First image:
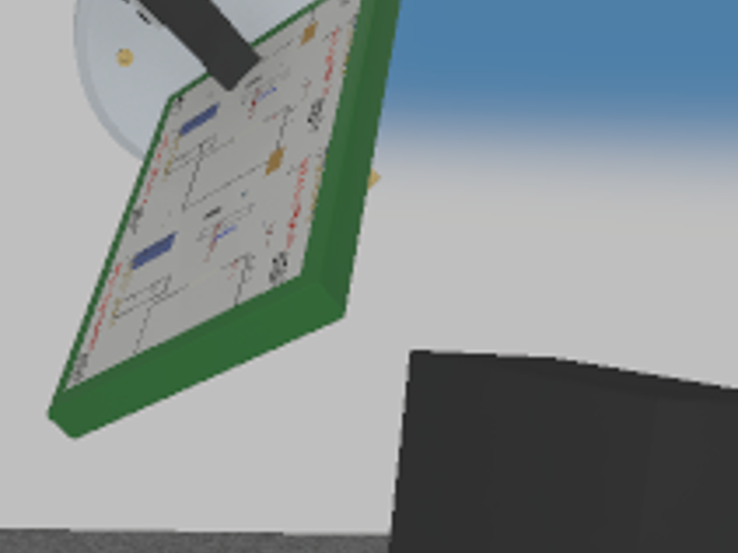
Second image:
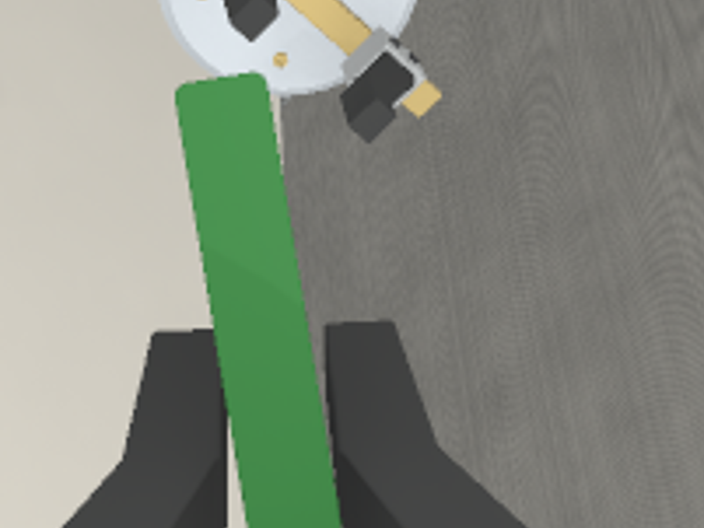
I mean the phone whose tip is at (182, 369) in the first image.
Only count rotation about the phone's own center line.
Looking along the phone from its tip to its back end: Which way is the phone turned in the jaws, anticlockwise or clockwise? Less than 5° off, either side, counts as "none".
clockwise

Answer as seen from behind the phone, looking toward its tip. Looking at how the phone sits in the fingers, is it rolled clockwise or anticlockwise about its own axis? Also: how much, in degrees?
6° anticlockwise
